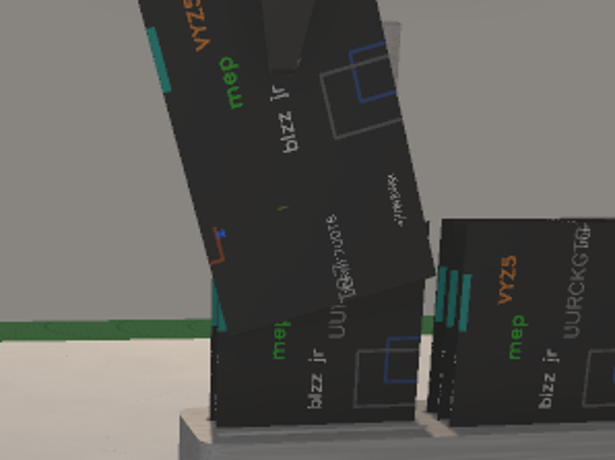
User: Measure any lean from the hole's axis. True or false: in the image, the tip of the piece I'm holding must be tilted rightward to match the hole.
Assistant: False
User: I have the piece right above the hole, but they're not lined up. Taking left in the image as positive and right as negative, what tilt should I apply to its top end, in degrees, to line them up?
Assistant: -17°
